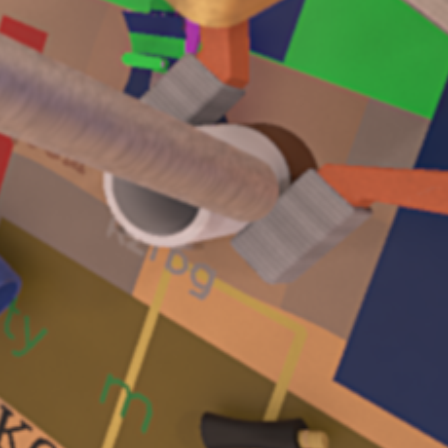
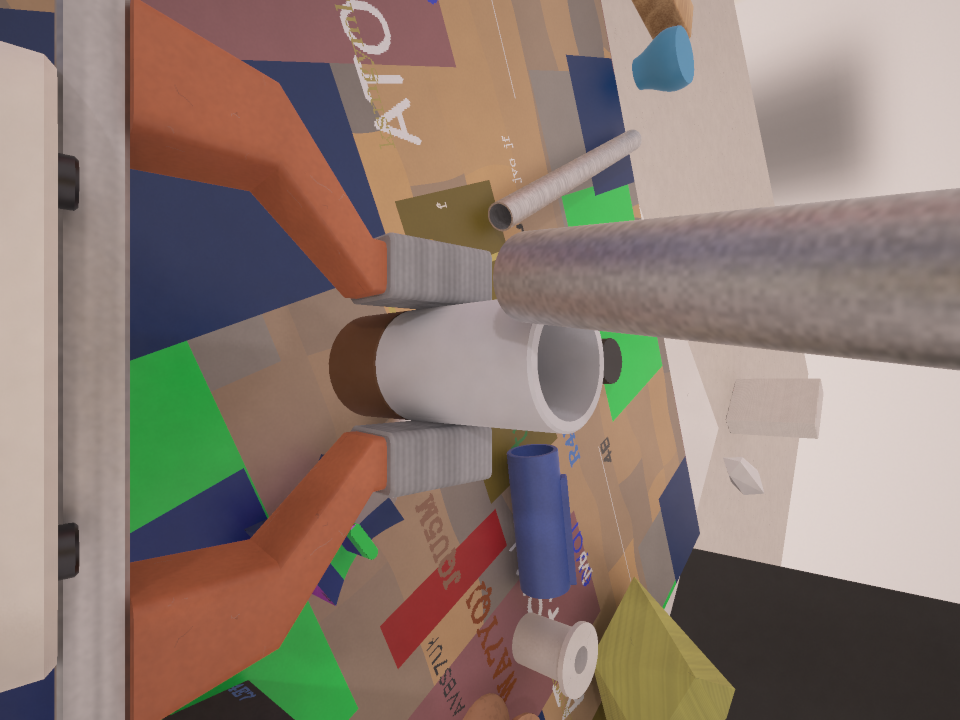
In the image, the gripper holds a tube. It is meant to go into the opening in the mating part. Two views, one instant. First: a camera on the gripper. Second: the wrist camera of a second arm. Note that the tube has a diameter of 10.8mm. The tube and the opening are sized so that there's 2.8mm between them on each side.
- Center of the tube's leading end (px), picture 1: (243, 187)
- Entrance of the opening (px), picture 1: (155, 187)
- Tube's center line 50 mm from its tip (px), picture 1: (80, 118)
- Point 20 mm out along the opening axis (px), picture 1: (92, 195)
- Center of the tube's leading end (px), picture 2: (528, 277)
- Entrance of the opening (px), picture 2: (571, 362)
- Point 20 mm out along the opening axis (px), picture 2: (725, 359)
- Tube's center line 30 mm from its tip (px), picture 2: (807, 279)
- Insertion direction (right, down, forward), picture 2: [-0.75, 0.02, 0.66]
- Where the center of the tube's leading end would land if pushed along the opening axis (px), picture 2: (518, 279)
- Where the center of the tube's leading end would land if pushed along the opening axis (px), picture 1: (247, 187)
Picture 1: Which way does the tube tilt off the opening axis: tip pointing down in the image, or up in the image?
Down
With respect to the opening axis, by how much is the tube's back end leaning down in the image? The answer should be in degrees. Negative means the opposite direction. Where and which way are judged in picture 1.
-13
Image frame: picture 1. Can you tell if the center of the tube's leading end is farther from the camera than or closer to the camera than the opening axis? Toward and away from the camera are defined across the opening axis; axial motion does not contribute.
Closer
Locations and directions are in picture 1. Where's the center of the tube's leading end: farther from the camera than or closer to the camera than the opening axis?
Closer
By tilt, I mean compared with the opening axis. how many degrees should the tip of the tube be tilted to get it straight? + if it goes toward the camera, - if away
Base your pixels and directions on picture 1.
+4°
